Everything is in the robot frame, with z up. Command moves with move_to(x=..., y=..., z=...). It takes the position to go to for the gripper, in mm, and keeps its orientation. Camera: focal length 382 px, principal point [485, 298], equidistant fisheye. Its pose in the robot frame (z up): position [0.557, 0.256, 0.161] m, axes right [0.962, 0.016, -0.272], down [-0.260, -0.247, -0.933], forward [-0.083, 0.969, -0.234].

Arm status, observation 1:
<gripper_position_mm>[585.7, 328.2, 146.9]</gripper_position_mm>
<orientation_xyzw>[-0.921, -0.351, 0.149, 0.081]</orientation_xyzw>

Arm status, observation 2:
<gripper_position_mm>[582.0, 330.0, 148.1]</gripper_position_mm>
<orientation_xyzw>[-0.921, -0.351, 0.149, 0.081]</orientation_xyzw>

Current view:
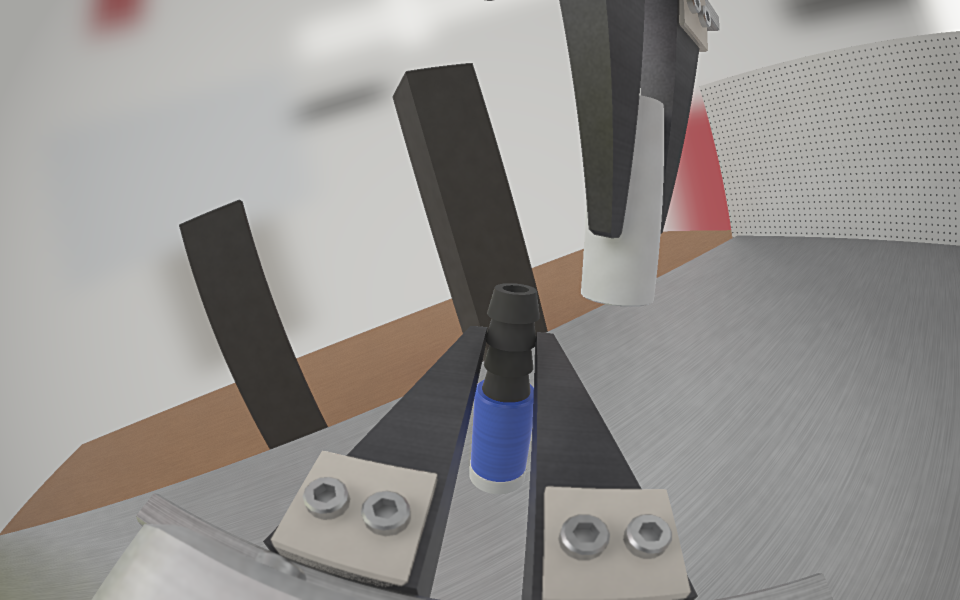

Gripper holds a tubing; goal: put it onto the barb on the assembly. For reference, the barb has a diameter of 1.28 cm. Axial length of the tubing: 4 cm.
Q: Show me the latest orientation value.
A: [-0.921, -0.351, 0.149, 0.081]

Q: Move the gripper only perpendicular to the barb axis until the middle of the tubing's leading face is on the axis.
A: move_to(x=562.8, y=342.9, z=155.5)
